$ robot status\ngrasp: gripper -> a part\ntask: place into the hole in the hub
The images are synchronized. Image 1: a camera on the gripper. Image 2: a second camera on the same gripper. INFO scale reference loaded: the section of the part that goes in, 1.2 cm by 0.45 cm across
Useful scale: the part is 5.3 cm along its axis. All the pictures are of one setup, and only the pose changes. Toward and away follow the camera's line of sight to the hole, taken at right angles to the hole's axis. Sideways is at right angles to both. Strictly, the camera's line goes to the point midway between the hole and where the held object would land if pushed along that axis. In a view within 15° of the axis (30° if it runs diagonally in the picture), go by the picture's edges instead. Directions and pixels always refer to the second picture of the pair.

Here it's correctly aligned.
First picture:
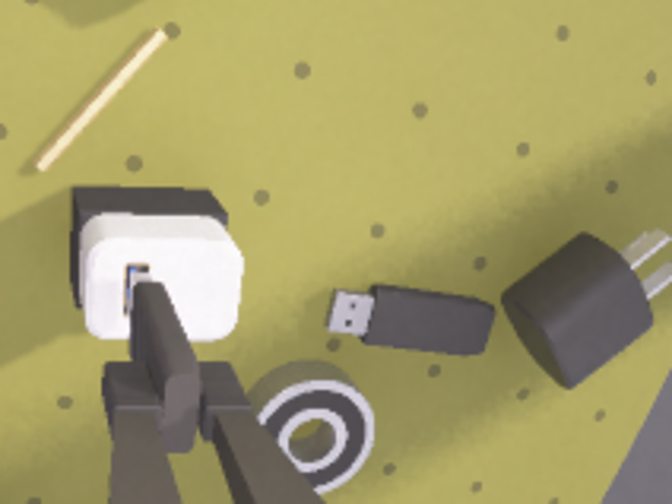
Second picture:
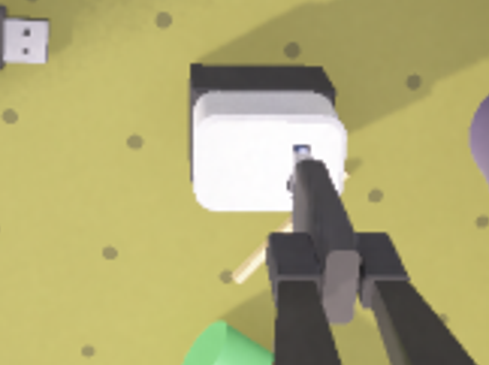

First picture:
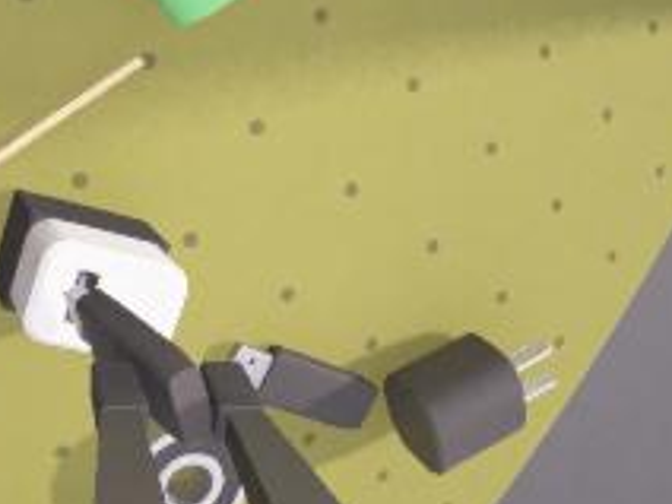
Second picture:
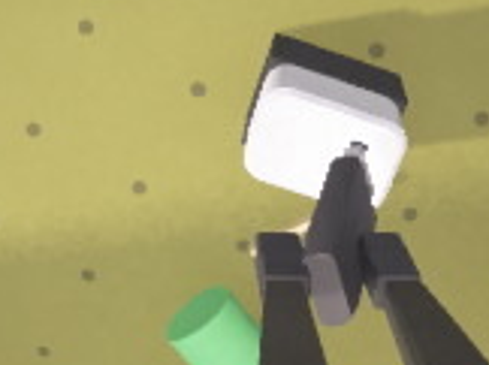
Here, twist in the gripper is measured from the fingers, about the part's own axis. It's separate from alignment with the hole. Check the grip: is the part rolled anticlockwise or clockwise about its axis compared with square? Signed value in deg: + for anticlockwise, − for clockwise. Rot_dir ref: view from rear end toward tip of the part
21
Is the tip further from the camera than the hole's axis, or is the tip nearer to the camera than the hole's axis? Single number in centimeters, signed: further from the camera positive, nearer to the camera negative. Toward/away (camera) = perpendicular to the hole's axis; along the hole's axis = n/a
-0.07
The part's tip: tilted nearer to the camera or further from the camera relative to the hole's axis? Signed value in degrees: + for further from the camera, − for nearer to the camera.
0
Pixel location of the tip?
[359, 169]

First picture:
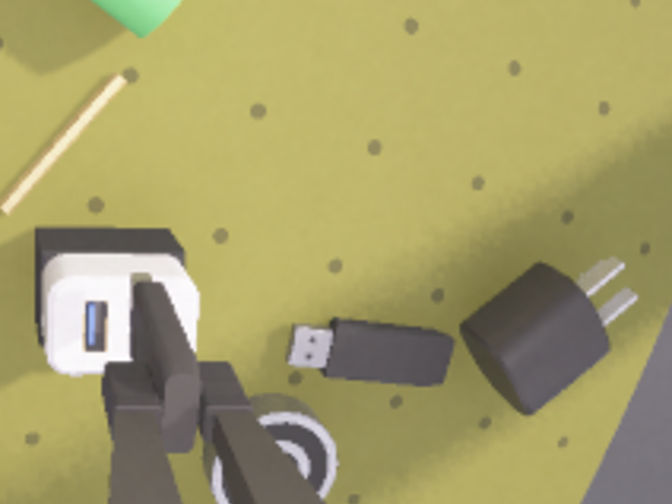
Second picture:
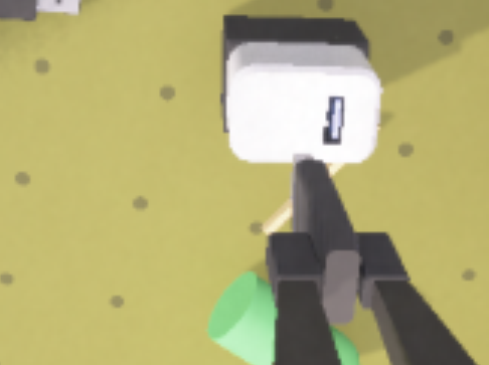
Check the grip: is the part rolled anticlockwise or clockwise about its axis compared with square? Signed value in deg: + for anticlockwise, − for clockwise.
0
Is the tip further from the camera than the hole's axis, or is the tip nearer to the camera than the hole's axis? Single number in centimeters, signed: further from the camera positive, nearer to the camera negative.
0.68
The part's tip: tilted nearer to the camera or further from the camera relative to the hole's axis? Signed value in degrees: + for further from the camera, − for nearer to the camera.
2
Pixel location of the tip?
[301, 175]
